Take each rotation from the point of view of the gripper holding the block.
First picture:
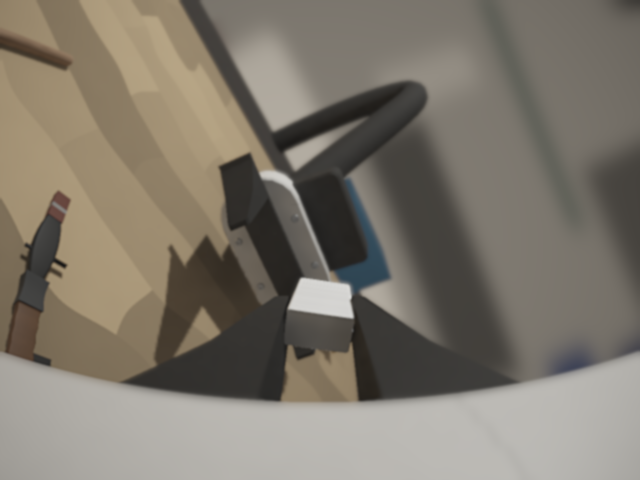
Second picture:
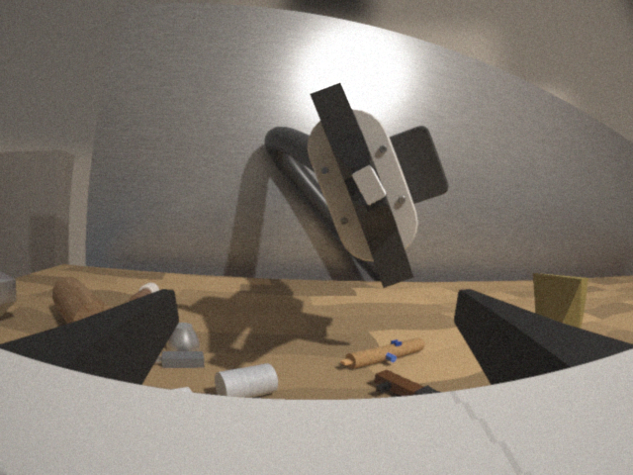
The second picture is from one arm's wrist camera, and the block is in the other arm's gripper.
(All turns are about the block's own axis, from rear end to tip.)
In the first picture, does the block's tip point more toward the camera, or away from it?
Away

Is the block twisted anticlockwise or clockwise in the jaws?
Clockwise

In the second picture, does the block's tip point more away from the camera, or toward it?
Toward

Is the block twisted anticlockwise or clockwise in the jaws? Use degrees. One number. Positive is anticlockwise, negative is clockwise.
-7.9
